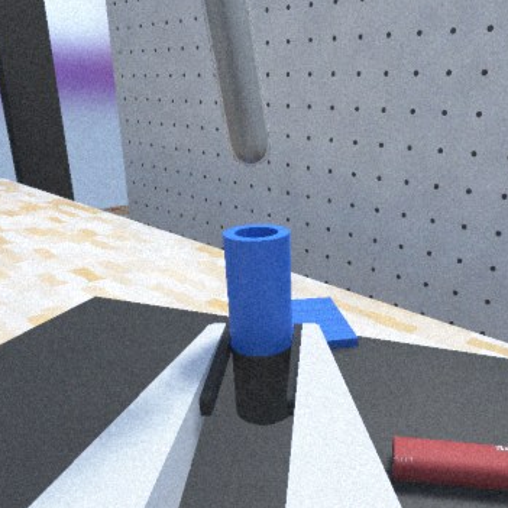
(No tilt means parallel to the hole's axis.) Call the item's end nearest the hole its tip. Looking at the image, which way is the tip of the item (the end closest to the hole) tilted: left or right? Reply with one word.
right
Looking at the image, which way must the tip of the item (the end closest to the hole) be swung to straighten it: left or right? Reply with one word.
left
